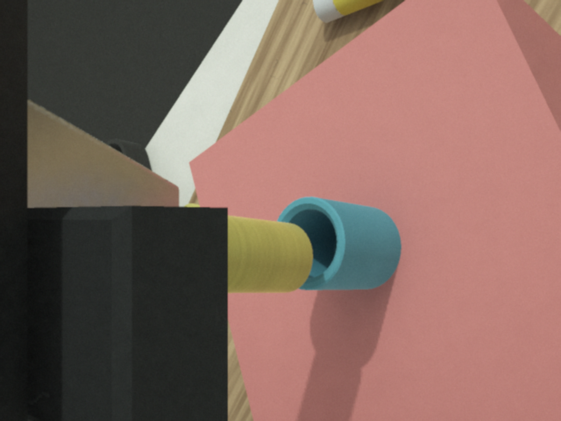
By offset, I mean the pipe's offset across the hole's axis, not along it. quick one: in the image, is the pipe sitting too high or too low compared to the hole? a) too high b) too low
b

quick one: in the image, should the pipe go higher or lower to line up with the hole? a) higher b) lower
a
